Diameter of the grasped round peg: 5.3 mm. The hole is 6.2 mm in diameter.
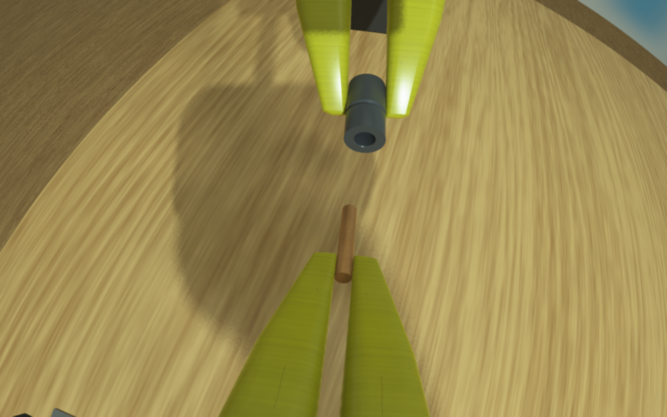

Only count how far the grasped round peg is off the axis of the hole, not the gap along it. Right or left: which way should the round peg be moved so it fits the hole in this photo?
right
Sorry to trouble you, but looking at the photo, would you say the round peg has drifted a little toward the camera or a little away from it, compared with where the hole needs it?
away
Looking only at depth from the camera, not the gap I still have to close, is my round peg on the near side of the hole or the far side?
It's on the far side.
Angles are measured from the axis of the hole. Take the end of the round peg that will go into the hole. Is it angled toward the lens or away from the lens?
Away from the lens
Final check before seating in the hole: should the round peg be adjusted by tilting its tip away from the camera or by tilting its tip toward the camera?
It should be adjusted by tilting its tip 18.8° toward the camera.
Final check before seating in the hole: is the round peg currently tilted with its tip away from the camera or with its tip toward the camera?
It is tilted with its tip 18.8° away from the camera.
